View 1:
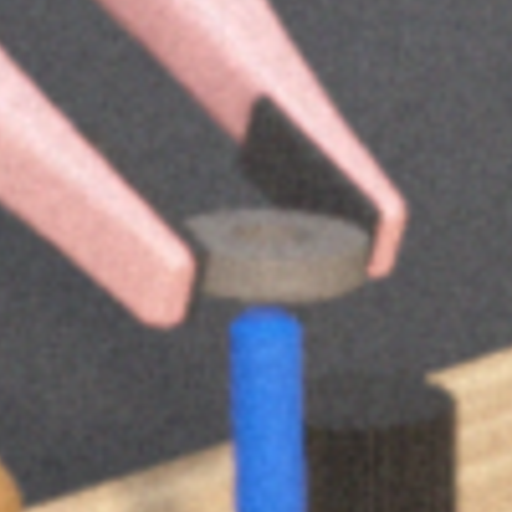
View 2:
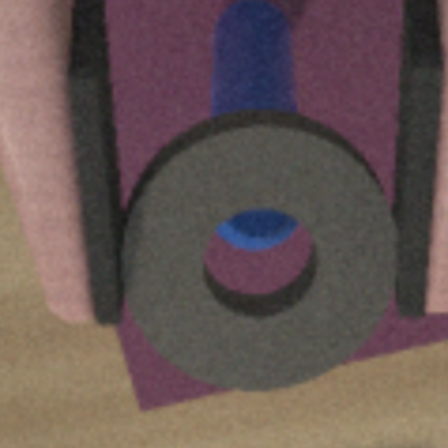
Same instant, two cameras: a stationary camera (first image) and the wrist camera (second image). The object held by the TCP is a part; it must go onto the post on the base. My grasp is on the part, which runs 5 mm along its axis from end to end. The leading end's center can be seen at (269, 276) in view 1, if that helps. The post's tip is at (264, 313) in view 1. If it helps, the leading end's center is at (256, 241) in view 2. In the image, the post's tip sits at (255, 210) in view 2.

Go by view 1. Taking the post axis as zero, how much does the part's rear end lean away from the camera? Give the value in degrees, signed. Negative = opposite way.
2
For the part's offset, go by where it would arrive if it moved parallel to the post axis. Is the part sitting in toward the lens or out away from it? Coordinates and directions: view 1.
in
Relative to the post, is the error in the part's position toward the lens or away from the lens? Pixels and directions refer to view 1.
Toward the lens
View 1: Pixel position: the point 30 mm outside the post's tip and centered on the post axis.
(258, 38)
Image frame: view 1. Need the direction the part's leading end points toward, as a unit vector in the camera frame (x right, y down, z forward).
[-0.03, 0.93, 0.36]
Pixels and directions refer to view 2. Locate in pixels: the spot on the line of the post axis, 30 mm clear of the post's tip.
(258, 366)
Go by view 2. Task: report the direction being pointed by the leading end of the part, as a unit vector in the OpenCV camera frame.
[-0.04, -0.54, 0.84]
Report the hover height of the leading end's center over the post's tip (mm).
4.3
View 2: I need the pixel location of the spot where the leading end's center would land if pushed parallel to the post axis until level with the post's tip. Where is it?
(255, 222)
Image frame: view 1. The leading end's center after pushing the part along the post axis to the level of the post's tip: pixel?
(270, 315)
